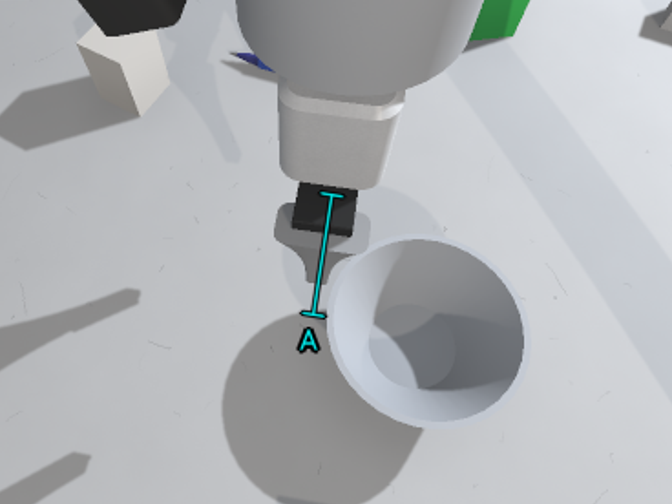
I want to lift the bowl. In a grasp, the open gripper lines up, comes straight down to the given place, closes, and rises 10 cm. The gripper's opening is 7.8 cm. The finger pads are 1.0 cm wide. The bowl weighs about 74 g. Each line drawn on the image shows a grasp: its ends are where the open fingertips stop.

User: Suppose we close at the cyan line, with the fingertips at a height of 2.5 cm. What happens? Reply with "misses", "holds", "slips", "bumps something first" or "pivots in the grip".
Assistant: misses
